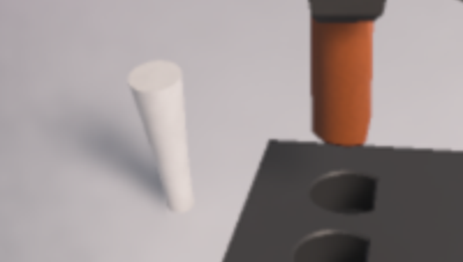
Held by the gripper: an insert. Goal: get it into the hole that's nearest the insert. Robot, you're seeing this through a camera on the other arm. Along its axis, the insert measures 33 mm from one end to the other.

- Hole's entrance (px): [349, 191]
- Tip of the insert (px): [347, 132]
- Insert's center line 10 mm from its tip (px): [348, 71]
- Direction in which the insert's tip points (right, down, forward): [0.02, 0.89, 0.46]
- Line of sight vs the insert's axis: 64°
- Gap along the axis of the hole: 12.1 mm
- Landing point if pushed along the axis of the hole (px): [346, 199]
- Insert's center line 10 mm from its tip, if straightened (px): [349, 71]
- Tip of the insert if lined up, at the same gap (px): [350, 125]

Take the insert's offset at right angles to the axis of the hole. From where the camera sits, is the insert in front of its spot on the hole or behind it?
in front

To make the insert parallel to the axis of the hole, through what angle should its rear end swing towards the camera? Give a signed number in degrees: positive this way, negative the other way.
1
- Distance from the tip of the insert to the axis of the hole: 2.5 mm
